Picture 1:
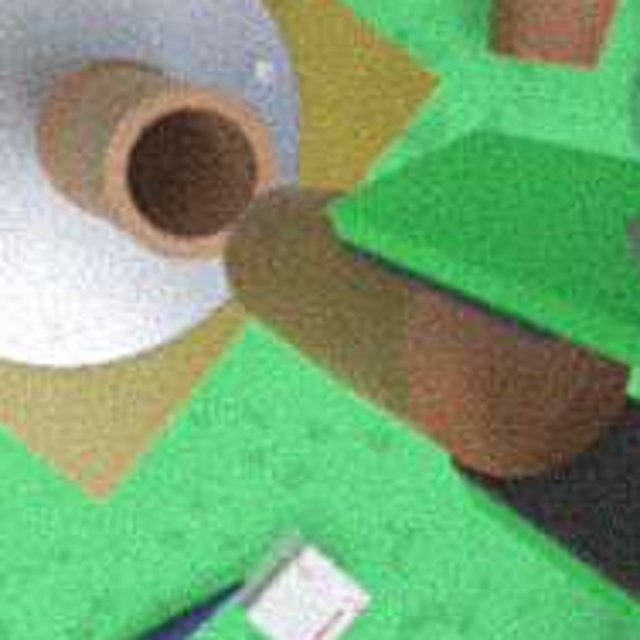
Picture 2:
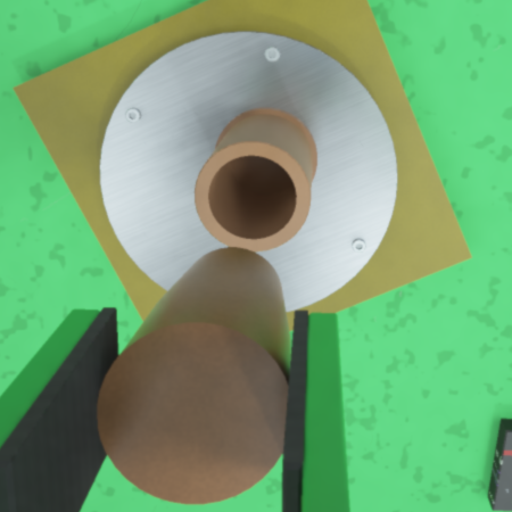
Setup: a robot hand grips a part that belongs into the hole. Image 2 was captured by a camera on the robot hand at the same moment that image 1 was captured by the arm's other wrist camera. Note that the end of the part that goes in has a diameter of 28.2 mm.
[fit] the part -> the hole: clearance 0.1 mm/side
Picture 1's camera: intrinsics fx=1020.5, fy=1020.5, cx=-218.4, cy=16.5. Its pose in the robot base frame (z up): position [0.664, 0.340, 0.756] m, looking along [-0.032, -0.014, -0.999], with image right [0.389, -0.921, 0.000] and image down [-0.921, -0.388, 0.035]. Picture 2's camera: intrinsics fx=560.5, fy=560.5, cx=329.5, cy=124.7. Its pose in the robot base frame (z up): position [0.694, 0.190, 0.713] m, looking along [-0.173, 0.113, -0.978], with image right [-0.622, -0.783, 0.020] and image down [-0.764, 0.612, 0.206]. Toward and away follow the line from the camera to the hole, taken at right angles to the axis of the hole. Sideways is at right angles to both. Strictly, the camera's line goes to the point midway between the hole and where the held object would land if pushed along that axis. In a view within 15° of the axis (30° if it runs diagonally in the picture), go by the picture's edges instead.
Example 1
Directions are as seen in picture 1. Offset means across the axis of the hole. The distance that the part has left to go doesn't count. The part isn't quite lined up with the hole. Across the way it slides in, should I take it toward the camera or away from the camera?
away
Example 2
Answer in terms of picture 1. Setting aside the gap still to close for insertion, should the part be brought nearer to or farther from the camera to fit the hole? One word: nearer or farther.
farther
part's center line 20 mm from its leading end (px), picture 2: [219, 337]
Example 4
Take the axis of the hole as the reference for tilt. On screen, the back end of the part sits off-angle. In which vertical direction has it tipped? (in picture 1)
Up
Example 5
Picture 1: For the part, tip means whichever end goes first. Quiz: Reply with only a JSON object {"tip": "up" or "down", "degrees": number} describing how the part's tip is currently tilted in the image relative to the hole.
{"tip": "down", "degrees": 4}
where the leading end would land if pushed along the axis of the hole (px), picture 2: [256, 215]
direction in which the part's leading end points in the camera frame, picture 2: [-0.05, -0.11, 0.99]
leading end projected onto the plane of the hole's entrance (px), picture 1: [169, 190]
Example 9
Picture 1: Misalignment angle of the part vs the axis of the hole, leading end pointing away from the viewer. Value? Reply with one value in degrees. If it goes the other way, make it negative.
-5
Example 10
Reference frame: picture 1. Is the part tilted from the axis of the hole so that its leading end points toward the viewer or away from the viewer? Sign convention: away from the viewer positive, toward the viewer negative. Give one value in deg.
-5
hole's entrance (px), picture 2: [252, 198]
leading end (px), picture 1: [292, 256]
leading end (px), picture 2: [232, 295]
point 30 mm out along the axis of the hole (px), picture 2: [239, 235]
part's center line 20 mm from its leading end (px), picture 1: [376, 291]
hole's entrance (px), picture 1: [191, 173]
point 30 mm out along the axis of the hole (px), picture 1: [257, 204]
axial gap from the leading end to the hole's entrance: 52.0 mm
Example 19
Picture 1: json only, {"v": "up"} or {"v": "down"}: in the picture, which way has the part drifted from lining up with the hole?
{"v": "down"}
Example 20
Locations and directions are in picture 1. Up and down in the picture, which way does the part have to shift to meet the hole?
Up
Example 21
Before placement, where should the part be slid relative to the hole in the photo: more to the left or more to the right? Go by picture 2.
It should be slid more to the left.
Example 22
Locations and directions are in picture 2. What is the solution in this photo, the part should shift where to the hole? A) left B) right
A
